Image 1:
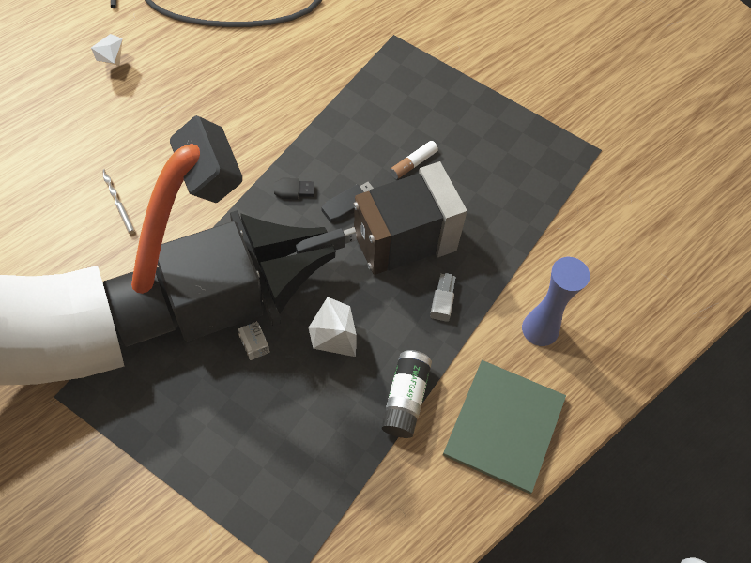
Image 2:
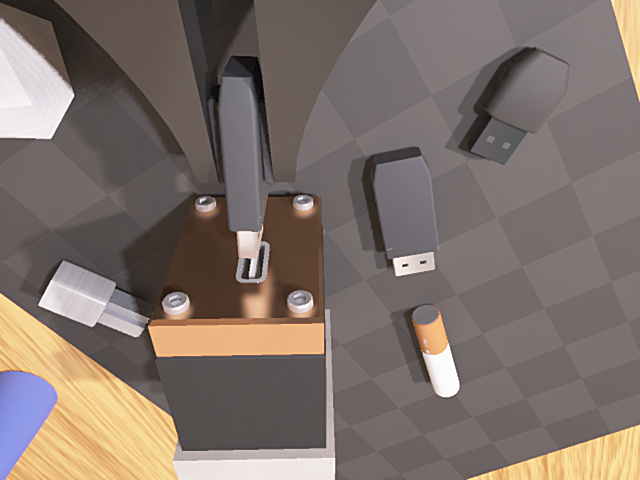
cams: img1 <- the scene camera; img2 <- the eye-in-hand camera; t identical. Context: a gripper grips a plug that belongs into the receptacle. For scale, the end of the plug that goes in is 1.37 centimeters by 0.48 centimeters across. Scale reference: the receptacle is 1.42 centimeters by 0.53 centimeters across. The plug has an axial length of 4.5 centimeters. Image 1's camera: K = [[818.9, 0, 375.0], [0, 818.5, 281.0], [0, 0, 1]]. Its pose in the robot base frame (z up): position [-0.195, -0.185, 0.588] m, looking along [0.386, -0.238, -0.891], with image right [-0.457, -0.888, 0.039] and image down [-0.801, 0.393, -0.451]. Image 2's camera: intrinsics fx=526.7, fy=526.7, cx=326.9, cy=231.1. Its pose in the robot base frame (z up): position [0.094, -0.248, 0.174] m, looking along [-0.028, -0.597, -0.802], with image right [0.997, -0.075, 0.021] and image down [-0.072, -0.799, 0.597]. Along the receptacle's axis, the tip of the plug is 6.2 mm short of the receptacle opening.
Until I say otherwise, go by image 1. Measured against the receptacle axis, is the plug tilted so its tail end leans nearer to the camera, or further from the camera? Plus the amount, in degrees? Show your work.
If it were straight, the plug would be seen about 78° from end-on
It's seen about 80° from end-on
Its tail end leans 80 - 78 = 2° further from the camera, so its tip points nearer to the camera
Answer: further, 2°
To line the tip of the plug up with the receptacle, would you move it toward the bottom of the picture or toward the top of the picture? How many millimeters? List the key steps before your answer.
Tip at (355, 233), receptacle at (363, 231)
Gap along the axis ≈ 6.2 mm
Pushed straight in, it lands at (363, 231)
Its miss has a component of 0.0 px toward the bottom of the picture
Scale that way ≈ 1.37 px/mm
Offset = 0.0 / 1.37 = 0.0 mm
Answer: 0.0 mm
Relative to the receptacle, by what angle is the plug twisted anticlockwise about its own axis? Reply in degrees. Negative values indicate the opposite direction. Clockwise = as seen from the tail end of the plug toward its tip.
-1
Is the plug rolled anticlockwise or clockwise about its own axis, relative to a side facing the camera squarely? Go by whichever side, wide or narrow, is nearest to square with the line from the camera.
anticlockwise
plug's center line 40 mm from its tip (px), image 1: (303, 250)
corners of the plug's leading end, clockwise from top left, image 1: (354, 226), (356, 231), (356, 240), (354, 235)
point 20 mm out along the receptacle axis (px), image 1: (337, 239)
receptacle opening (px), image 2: (253, 261)
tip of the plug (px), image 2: (251, 242)
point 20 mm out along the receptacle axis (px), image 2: (246, 196)
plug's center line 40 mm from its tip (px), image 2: (241, 88)
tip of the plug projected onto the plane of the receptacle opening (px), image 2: (253, 261)
